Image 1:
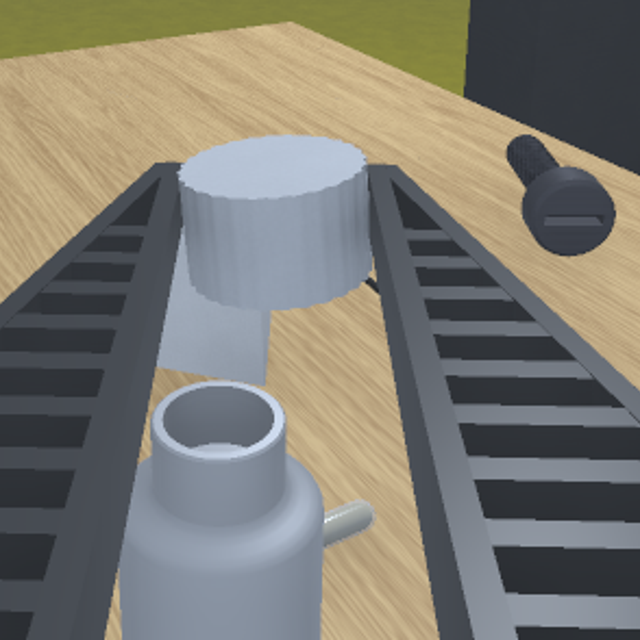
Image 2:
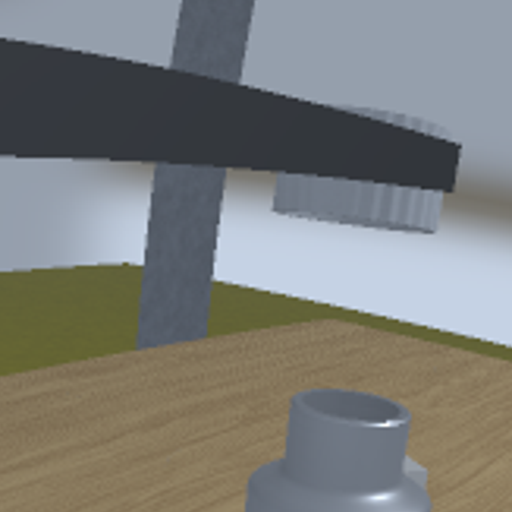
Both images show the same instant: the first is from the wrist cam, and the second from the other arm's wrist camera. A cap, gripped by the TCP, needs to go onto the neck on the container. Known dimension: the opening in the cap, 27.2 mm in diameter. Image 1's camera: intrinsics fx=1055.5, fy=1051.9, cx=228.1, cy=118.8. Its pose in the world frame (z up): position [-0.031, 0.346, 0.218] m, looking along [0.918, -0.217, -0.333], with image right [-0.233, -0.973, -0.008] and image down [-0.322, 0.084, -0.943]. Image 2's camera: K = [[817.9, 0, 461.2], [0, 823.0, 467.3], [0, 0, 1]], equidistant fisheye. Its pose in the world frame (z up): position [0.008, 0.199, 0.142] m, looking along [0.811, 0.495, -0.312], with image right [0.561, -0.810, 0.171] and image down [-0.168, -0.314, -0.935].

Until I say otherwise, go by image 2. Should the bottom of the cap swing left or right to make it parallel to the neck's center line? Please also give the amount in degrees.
left, 1°

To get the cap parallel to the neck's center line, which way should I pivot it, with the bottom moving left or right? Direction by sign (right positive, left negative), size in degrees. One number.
-1

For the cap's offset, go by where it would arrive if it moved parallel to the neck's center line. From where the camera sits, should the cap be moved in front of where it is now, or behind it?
behind

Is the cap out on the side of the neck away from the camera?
No

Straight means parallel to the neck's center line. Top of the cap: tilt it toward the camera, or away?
Toward

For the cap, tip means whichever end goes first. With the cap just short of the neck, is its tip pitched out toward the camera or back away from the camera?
Out toward the camera

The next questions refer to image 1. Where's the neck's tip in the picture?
(218, 417)

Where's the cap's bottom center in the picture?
(280, 268)

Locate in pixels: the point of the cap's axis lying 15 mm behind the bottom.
(273, 185)

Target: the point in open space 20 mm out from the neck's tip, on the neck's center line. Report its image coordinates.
(217, 326)

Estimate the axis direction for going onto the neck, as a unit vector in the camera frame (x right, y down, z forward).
[0.01, 0.94, 0.33]

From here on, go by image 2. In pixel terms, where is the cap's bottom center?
(354, 221)

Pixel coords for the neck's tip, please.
(351, 404)

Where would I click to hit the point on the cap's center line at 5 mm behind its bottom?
(358, 195)

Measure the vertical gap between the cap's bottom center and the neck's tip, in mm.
39.2 mm

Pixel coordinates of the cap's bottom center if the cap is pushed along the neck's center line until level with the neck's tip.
(325, 424)

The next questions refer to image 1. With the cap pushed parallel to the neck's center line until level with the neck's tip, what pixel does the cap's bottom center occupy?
(278, 462)

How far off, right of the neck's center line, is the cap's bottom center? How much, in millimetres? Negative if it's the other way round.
11.2

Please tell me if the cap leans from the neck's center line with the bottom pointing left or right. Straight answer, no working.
right
